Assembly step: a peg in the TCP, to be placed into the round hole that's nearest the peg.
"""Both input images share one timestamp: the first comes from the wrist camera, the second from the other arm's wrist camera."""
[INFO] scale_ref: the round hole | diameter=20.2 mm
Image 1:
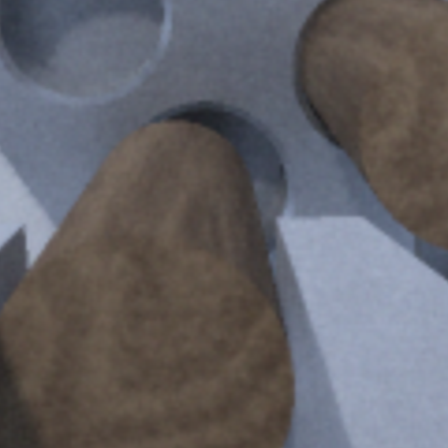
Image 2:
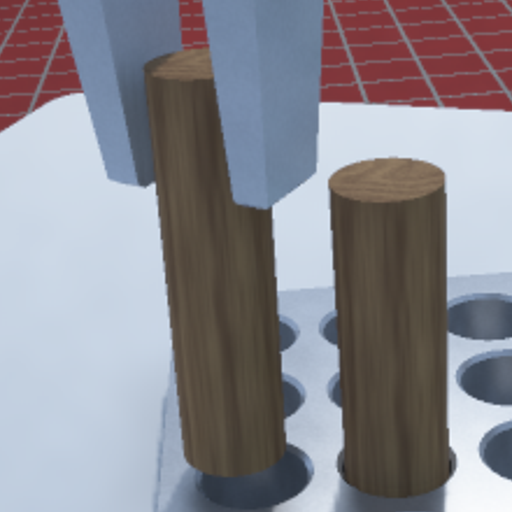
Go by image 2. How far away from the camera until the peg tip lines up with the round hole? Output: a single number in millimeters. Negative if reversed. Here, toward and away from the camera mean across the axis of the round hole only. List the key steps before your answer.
Tip at (234, 447), round hole at (254, 472)
Gap along the axis ≈ 4.6 mm
Pushed straight in, it lands at (237, 468)
Its miss has a component of 6.5 px away from the camera
Scale that way ≈ 3.12 px/mm
Offset = 6.5 / 3.12 = 2.1 mm
=> -2.1
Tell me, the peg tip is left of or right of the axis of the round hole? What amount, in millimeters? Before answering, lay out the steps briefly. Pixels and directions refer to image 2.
Tip at (234, 447), round hole at (254, 472)
Gap along the axis ≈ 4.6 mm
Pushed straight in, it lands at (237, 468)
Its miss has a component of 16.5 px left
Scale that way ≈ 5.37 px/mm
Offset = 16.5 / 5.37 = 3.1 mm
=> left, 3.1 mm
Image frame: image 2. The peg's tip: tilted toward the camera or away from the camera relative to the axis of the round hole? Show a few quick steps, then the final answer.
If it were straight, the peg would be seen about 56° from end-on
It's seen about 58° from end-on
Its back end leans 58 - 56 = 2° away from the camera, so its tip points toward the camera
=> toward
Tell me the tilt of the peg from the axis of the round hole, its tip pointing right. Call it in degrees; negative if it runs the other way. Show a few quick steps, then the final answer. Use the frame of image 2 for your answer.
Tip at (234, 447)
50 mm back along its center line: (213, 194)
If it were straight, that would be at (207, 198)
The difference has a component of 6.6 px right
At about 6.01 px/mm, that's 6.6 / 6.01 = 1.1 mm
Its back end leans asin(1.1 / 50) = 1° that way, so its tip points left
=> -1
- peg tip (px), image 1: (174, 200)
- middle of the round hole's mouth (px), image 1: (205, 191)
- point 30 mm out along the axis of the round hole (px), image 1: (203, 248)
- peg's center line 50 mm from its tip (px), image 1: (154, 301)
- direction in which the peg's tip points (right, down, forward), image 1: [-0.01, -0.06, 1.00]
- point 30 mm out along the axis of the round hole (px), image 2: (239, 331)
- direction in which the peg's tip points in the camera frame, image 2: [0.06, 0.89, 0.44]
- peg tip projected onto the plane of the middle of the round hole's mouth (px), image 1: (175, 193)
